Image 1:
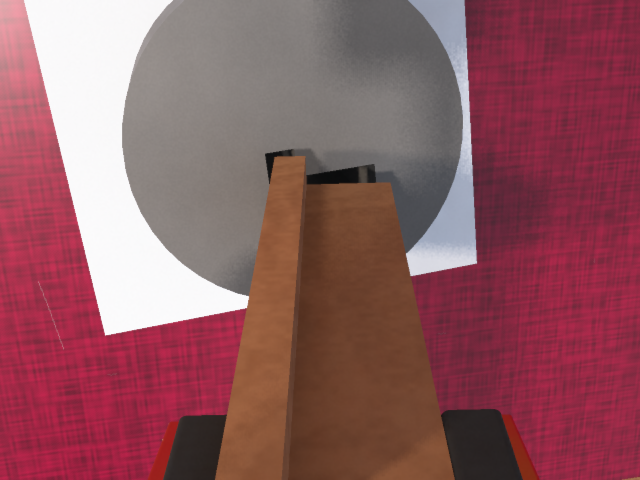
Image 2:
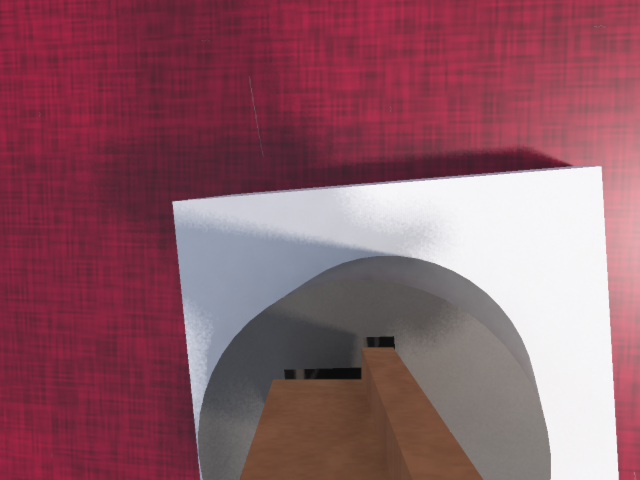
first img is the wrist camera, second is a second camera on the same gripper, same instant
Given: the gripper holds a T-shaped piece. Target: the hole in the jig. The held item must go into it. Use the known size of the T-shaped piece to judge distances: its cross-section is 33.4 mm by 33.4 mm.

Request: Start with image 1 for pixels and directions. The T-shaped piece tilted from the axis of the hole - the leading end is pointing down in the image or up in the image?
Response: up
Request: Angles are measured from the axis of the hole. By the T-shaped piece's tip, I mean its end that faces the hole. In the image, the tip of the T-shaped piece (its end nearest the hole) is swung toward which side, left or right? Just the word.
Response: right
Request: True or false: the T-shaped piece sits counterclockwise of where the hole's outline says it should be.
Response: False.
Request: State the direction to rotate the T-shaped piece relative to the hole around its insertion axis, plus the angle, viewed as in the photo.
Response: counterclockwise, 4.4°
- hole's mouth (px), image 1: (325, 197)
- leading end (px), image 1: (334, 208)
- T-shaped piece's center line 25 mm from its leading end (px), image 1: (334, 244)
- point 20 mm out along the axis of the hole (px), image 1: (339, 215)
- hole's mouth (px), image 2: (341, 394)
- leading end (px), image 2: (333, 407)
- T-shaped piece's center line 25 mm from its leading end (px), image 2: (334, 430)
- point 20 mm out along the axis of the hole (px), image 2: (327, 416)
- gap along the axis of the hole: 12.6 mm
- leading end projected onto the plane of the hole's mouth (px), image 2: (341, 394)
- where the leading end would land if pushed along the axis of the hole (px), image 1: (325, 197)
